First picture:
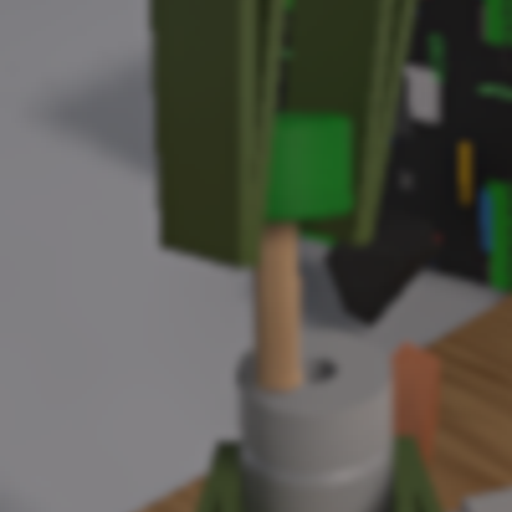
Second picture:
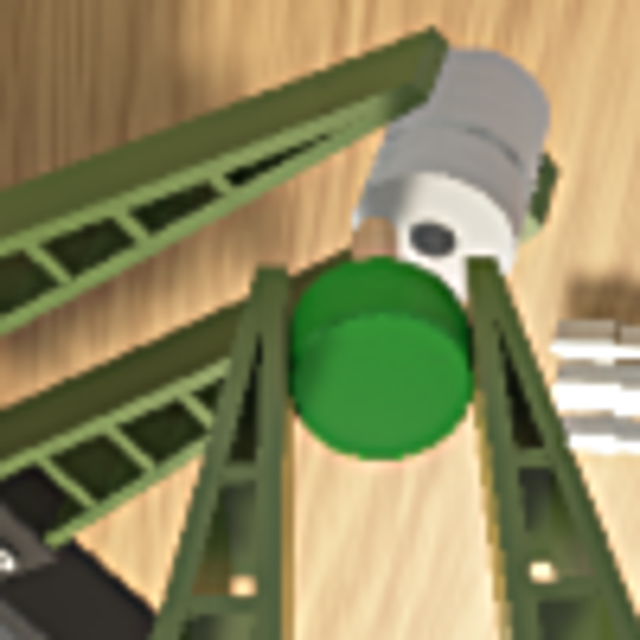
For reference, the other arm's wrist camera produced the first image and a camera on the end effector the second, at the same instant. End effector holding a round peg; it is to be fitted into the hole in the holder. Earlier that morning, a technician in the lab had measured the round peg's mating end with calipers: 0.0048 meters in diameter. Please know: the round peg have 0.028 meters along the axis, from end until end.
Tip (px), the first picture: (278, 386)
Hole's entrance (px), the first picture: (314, 370)
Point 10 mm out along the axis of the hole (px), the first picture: (312, 289)
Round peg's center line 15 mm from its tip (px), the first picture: (274, 245)
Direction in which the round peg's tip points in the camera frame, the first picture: [0.03, 1.00, 0.08]
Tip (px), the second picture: (375, 235)
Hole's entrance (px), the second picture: (432, 239)
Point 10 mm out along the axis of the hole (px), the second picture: (410, 305)
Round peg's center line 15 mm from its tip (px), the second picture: (378, 311)
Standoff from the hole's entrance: 1 mm
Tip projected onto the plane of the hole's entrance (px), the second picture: (377, 230)
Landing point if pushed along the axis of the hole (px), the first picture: (278, 393)

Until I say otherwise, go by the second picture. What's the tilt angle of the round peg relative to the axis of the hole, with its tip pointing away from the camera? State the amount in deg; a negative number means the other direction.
+16

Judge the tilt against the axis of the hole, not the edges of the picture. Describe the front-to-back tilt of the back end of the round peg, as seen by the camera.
Leaning toward the camera

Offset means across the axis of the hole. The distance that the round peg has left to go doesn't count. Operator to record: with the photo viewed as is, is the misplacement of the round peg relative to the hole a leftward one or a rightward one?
Leftward

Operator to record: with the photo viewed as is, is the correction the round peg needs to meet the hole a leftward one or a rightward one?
Rightward

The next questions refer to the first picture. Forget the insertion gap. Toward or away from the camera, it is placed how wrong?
Too much toward the camera

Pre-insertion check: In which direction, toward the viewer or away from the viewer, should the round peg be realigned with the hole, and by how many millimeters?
Away from the viewer, 4 mm
